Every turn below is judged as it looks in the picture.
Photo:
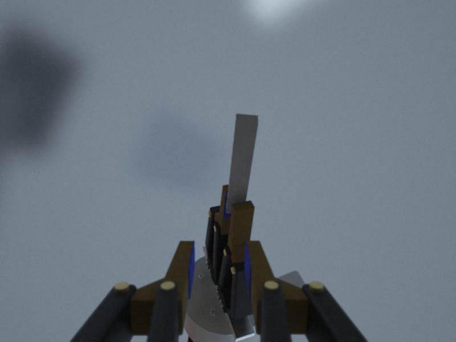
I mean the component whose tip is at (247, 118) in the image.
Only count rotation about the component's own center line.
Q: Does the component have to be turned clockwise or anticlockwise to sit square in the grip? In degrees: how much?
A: 22° anticlockwise
